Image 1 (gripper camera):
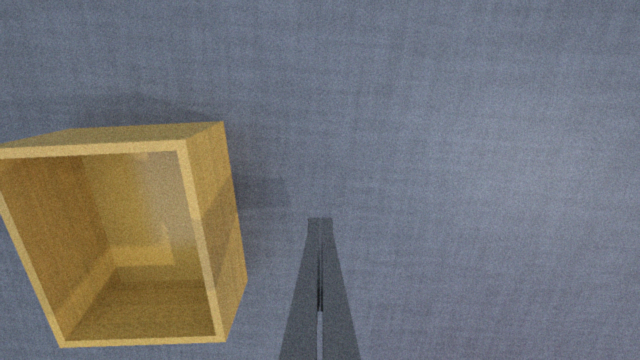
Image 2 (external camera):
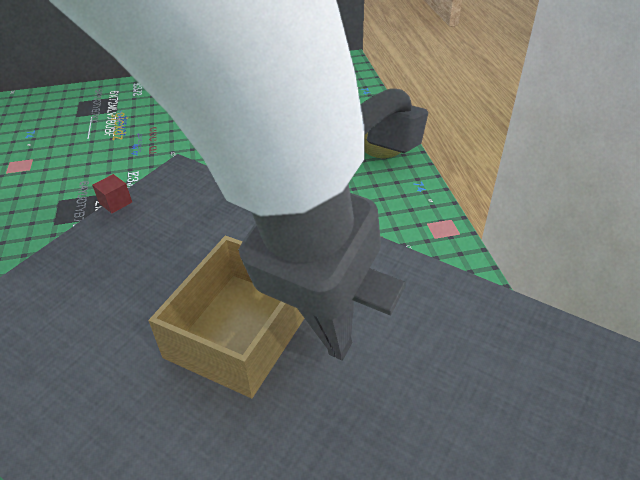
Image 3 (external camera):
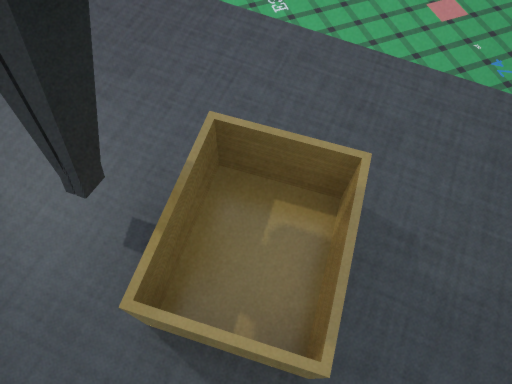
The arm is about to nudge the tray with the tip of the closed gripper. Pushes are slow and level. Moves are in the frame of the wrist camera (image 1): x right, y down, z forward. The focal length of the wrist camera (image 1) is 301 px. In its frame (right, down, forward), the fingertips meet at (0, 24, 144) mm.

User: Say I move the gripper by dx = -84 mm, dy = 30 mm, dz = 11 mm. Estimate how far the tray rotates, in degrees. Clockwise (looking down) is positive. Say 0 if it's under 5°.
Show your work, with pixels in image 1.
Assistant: The push goes from (320, 229) to (156, 283).
In image 1, it goes mostly left.
The center of mass is at (149, 226). Projected to the push's height, it's at (137, 236).
The push's line passes below the center of mass.
Pushing left, below the center of mass, turns it clockwise.
Answer: 31

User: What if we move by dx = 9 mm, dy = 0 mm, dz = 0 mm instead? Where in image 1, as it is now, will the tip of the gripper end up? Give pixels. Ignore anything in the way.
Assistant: (339, 229)

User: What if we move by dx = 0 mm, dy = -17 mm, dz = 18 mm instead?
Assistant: (320, 193)
